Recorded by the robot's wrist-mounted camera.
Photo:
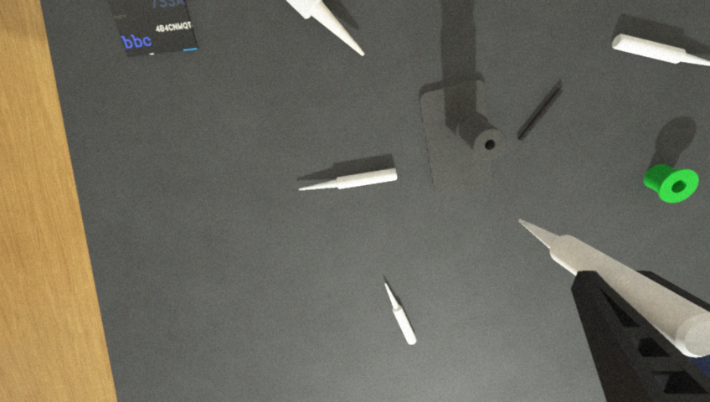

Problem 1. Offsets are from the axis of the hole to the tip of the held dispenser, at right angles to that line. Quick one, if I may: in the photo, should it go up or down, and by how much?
Up, 10 mm
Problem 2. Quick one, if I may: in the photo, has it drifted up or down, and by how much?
Down, 10 mm
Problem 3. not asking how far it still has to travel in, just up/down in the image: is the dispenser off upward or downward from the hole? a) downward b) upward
a
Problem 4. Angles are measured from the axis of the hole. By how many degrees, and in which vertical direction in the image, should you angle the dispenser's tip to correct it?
13° up
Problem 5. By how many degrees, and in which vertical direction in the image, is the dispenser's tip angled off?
13° down
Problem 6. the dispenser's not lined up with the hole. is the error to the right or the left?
to the left
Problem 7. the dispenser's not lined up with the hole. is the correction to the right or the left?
to the right
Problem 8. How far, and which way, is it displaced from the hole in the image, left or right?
13 mm left
